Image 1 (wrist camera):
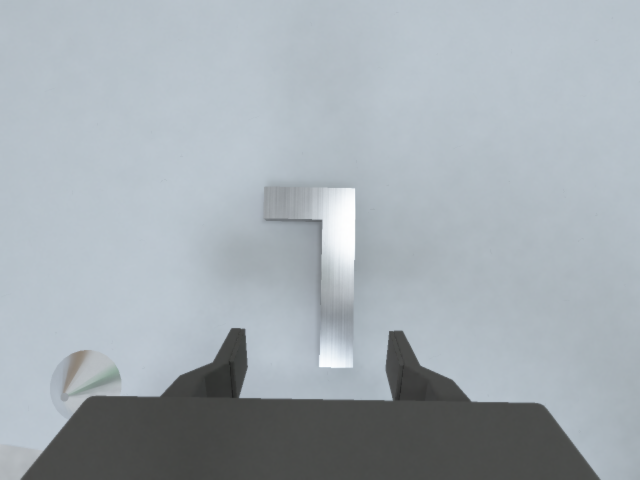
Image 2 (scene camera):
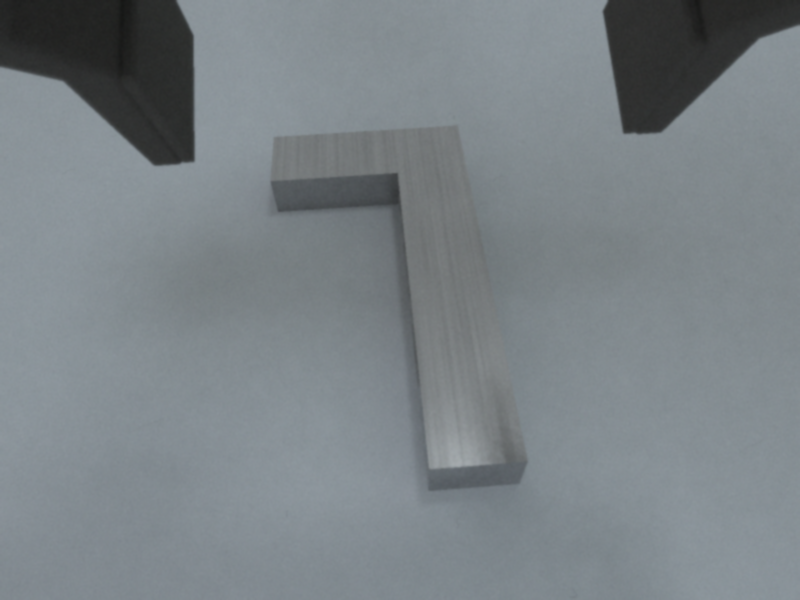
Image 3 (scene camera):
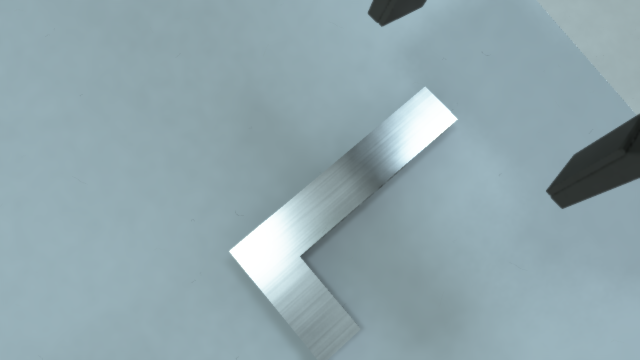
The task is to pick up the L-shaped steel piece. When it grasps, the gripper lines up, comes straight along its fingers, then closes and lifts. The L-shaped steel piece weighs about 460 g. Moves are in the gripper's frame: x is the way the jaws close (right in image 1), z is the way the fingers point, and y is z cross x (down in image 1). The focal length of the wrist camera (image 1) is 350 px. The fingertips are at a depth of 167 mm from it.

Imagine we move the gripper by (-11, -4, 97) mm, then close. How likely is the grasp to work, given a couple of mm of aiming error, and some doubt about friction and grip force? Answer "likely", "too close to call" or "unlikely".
unlikely

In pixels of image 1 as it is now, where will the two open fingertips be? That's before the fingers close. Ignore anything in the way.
(257, 258) and (349, 260)
